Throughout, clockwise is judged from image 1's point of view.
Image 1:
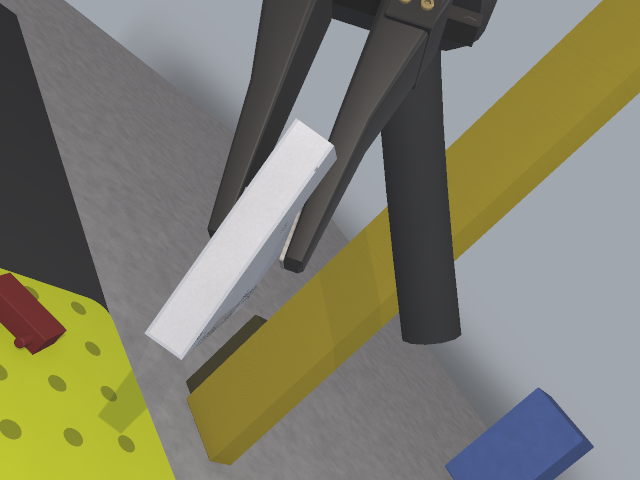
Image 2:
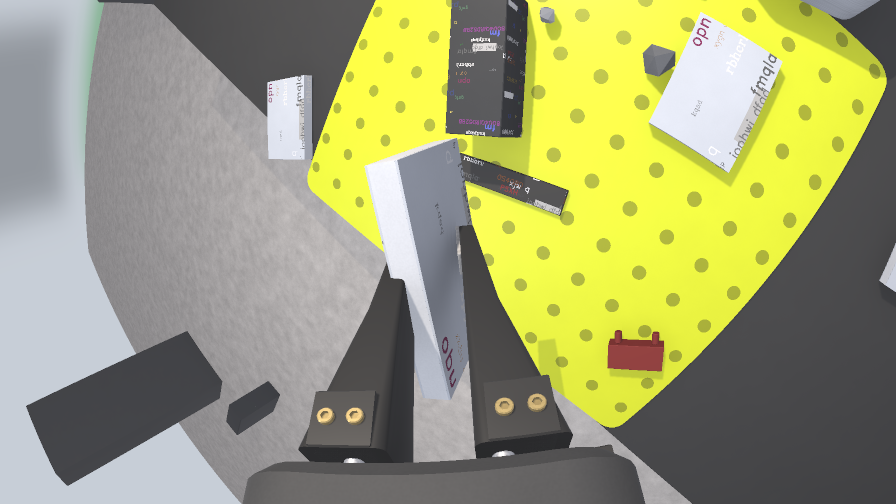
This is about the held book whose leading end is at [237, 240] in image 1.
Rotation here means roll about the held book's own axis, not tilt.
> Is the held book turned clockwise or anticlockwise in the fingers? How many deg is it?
clockwise, 17 deg
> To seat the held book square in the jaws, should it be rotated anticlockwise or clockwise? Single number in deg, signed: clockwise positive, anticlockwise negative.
-17
